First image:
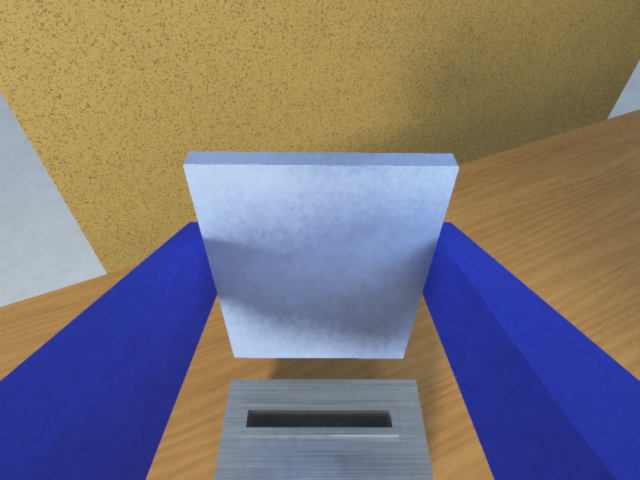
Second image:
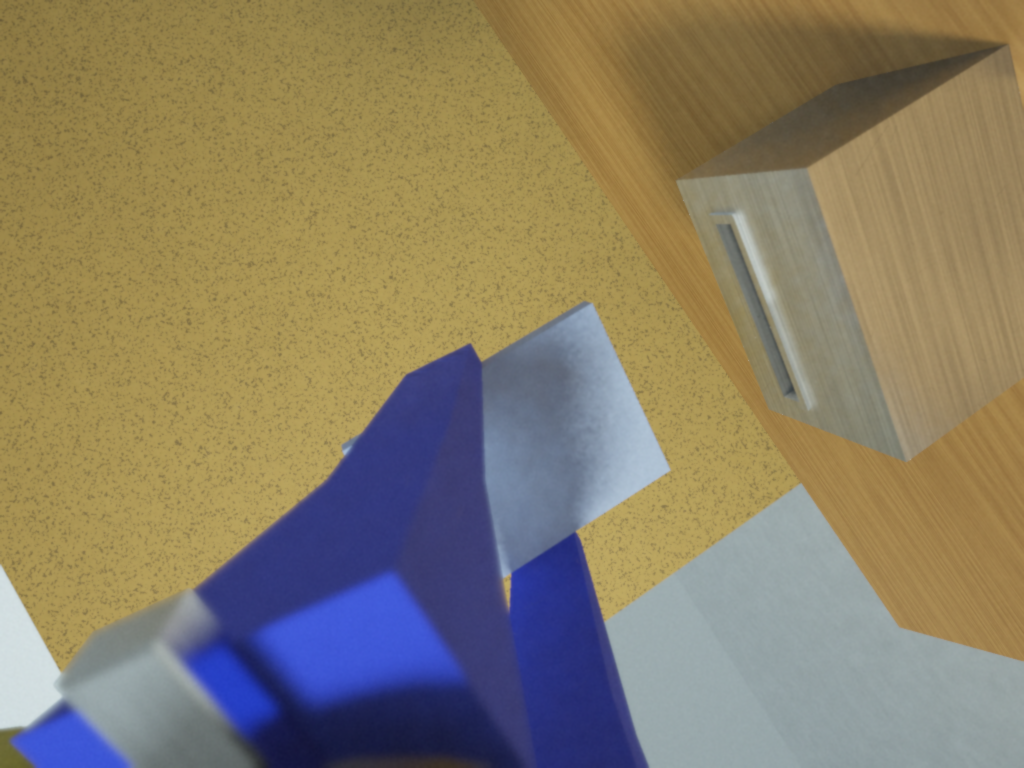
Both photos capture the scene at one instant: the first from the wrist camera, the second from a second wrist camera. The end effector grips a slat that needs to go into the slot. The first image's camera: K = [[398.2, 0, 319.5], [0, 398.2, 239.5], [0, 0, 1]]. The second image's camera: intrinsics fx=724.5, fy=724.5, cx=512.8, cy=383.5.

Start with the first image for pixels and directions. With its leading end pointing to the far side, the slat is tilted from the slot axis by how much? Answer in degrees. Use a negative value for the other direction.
-1.5

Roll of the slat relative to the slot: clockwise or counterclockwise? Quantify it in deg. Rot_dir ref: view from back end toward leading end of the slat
0.0°

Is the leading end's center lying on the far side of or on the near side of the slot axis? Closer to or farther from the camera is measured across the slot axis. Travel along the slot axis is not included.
far side

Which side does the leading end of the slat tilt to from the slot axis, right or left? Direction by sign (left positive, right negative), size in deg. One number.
0.5
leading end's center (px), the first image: (318, 351)
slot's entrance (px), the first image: (319, 418)
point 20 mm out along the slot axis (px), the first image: (319, 393)
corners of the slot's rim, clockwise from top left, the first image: (248, 409), (390, 409), (392, 427), (245, 427)
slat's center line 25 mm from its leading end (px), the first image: (319, 297)
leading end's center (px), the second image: (629, 388)
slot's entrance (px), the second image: (758, 315)
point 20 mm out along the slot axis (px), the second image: (692, 358)
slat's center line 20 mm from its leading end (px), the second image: (559, 431)
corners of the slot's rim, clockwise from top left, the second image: (715, 223), (730, 224), (799, 402), (783, 396)
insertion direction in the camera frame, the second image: [0.84, -0.52, 0.16]
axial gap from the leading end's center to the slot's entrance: 3.5 cm
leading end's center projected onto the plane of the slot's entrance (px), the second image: (745, 313)
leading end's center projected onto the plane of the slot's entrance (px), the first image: (319, 402)

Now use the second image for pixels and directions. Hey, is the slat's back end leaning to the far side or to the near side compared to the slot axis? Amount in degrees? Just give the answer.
1.1° to the far side

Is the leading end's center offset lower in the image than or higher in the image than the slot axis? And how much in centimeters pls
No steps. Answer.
0.2 cm higher

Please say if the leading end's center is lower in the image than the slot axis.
no
